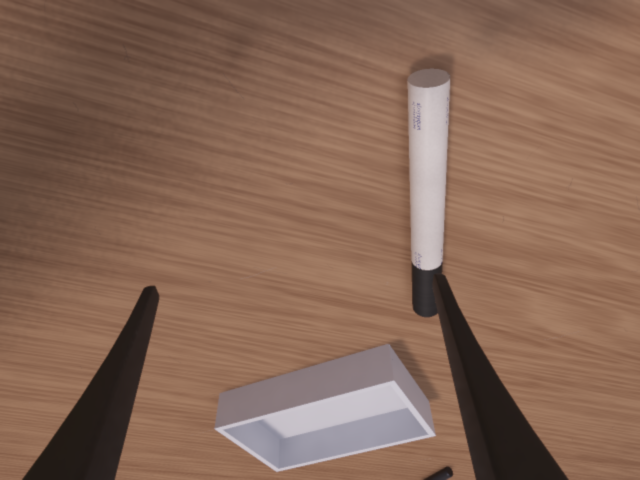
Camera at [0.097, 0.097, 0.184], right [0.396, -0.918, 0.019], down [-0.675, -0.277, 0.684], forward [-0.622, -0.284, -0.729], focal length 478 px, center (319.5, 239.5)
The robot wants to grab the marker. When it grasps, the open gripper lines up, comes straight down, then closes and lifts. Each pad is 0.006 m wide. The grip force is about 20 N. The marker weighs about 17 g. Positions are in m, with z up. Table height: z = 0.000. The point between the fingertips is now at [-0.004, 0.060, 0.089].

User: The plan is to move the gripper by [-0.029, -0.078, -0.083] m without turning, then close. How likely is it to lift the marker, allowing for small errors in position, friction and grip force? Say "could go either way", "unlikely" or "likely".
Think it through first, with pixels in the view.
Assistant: Open fingertips: [339, 239] and [501, 232]
Their height above the table: 0.006 m
Way in: clear.
The fingers overlap it by 0.010 m from their tips.
Width at the pads: 0.016 m
Once gripped, the pads press on it head-on.
Weight: about 17 g
Center of mass: [427, 216], 0.016 m horizontally from the middle of where it's gripped
The pads can hold that.
Answer: likely
